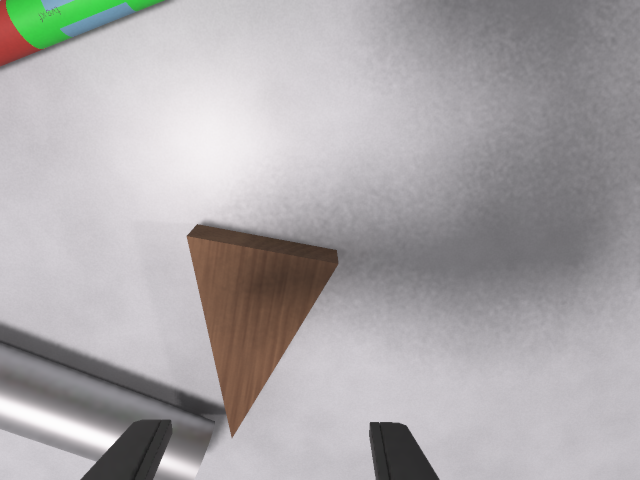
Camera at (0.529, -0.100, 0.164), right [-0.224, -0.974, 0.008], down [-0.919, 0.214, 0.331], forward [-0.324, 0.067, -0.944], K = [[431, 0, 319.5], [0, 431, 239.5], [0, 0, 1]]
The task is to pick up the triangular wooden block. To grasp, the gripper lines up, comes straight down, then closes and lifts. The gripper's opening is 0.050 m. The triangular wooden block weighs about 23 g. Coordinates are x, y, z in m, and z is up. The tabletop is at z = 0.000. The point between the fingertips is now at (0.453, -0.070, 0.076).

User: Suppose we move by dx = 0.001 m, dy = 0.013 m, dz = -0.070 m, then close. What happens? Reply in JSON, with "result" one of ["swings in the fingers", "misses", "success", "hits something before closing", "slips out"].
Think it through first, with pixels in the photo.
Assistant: Open fingertips: (196, 303) and (318, 305)
Their height above the table: 0.006 m
Way in: clear.
The fingers overlap it by 0.009 m from their tips.
Width at the pads: 0.040 m
Once gripped, the pads press on it about 20° from head-on.
Weight: about 23 g
Center of mass: (254, 311), 0.003 m horizontally from the middle of where it's gripped
The pads can hold that.
Answer: {"result": "success"}

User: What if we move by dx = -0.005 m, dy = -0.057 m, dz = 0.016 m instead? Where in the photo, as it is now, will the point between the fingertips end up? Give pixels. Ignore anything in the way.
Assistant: (524, 450)

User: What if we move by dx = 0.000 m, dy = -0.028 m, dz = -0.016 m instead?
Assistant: (372, 367)
